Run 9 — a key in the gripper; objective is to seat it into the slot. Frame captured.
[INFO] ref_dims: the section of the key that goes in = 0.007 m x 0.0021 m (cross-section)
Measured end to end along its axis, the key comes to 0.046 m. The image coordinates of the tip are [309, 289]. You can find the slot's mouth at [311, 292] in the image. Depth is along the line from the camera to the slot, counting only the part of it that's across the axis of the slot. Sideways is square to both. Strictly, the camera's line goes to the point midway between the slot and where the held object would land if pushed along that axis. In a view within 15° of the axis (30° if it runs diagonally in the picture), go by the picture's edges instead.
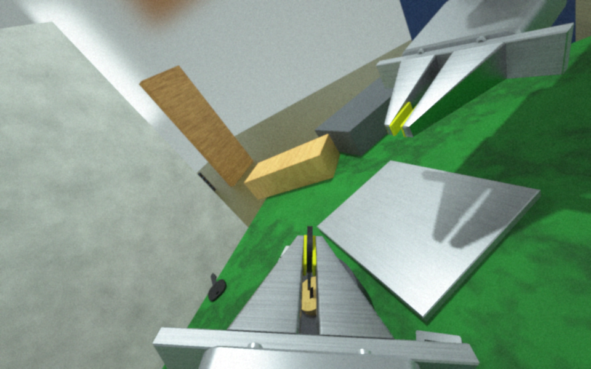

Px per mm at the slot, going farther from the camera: 1.2
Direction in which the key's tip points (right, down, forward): [0.02, 0.87, 0.49]
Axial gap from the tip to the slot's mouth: 4 mm
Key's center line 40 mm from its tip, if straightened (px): [273, 251]
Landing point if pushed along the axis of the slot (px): [312, 292]
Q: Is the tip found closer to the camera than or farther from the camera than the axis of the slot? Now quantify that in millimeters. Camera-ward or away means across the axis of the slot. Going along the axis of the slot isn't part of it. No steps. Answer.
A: 0 mm
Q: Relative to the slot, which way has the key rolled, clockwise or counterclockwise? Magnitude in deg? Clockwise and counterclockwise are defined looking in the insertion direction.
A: Unclear from this view: somewhere between 20° clockwise and 8° counterclockwise. I'd look again from closer, or from another side.
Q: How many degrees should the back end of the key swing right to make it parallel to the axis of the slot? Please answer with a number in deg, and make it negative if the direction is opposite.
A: -26
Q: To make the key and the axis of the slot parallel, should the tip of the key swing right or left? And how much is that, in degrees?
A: Right, 26°
